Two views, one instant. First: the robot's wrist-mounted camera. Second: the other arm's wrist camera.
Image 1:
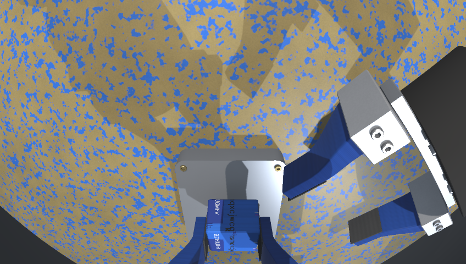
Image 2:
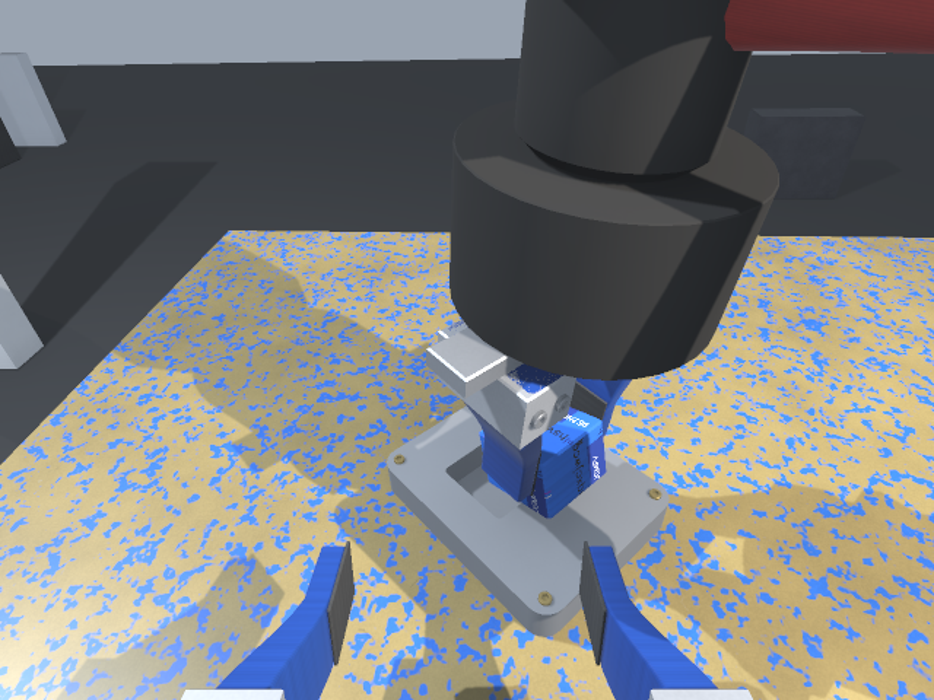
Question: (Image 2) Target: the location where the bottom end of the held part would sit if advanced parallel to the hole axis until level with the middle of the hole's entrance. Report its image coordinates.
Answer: (544, 499)

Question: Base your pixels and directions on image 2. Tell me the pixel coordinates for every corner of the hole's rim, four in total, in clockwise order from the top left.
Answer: (443, 470), (501, 431), (558, 473), (499, 520)

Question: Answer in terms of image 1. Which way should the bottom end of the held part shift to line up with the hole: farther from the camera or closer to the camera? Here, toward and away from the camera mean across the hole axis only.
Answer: farther

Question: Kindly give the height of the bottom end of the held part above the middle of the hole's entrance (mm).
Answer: 11.9

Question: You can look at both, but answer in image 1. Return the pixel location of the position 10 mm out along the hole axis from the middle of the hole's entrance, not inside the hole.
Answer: (237, 228)

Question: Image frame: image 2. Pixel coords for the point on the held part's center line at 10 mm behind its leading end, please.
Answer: (543, 454)

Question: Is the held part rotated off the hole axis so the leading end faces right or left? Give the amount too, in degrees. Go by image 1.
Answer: 0°

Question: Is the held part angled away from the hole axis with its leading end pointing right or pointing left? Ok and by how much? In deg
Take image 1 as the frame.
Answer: 0°

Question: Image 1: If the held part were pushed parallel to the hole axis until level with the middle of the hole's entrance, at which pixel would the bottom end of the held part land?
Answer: (233, 198)

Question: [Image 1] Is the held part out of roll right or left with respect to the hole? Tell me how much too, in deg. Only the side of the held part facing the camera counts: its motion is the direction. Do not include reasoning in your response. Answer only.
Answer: 0°

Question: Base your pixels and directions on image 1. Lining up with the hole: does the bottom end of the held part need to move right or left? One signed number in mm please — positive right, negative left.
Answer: 2.7

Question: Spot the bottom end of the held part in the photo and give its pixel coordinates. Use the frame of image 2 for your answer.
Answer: (546, 477)

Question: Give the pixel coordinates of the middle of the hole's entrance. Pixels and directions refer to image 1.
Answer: (237, 217)

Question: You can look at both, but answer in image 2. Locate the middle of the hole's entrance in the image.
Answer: (500, 472)

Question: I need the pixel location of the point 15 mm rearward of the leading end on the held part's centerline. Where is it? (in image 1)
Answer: (233, 232)

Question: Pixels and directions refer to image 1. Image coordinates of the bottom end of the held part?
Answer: (233, 211)

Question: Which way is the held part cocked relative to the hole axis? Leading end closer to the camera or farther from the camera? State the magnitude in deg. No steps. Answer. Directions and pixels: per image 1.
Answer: 13° closer

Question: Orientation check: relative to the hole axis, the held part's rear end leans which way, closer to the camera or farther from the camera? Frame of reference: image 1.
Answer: farther
